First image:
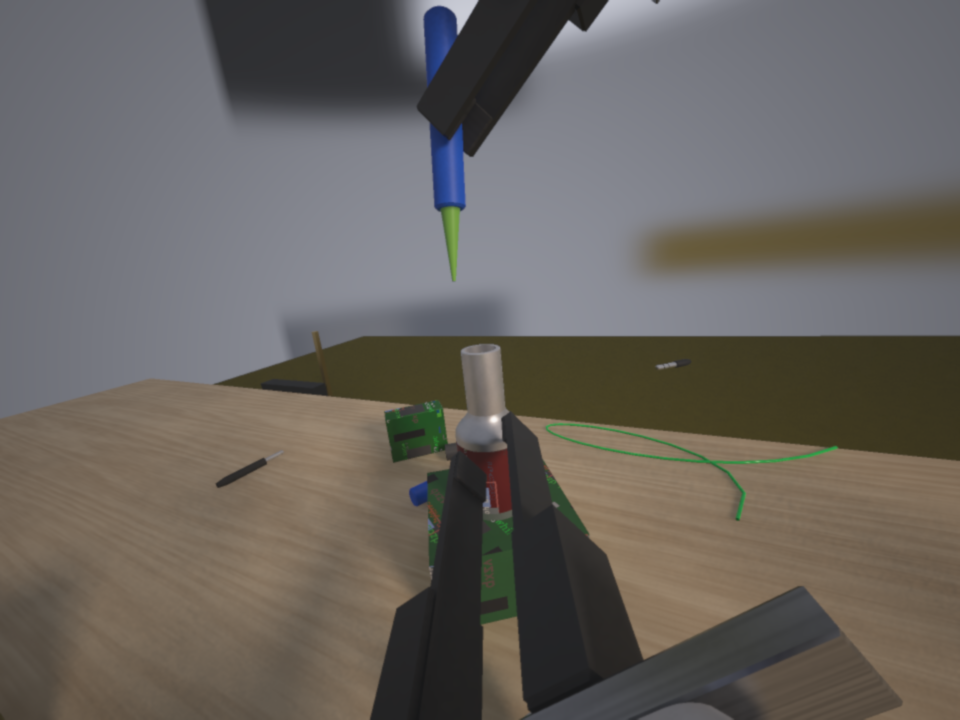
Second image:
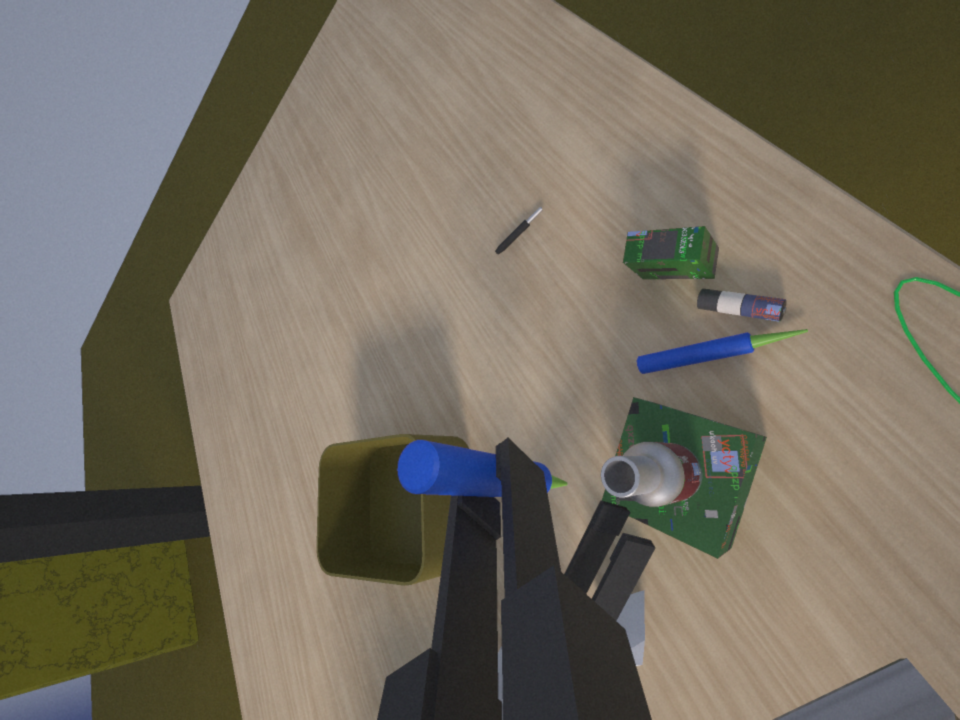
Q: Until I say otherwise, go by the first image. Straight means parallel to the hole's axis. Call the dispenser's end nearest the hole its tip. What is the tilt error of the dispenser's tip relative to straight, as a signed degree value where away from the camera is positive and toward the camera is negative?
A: -8°

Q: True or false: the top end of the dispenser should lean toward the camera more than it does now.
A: True

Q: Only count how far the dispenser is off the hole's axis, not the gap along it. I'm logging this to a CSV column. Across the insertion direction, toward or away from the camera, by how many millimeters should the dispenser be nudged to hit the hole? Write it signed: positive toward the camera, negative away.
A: -7

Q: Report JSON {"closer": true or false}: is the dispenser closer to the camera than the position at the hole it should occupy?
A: {"closer": true}

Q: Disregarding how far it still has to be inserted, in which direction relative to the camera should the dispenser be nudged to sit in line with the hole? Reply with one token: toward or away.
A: away

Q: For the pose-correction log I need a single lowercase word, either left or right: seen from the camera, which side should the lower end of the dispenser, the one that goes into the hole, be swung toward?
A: right

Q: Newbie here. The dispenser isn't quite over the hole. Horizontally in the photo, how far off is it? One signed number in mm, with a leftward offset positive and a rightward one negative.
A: +9 mm

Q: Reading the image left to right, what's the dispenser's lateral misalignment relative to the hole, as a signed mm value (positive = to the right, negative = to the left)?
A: -9 mm

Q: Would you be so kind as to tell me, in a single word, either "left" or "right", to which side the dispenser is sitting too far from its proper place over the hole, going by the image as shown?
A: left
